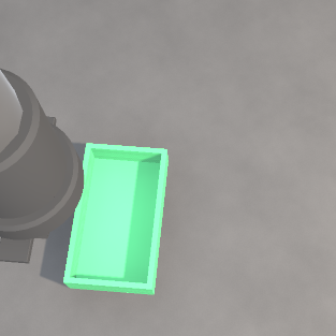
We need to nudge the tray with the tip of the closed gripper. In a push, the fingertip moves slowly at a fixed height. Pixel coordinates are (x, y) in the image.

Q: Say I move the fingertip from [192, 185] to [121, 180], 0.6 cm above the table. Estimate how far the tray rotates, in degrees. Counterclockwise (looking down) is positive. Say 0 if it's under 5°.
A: 32
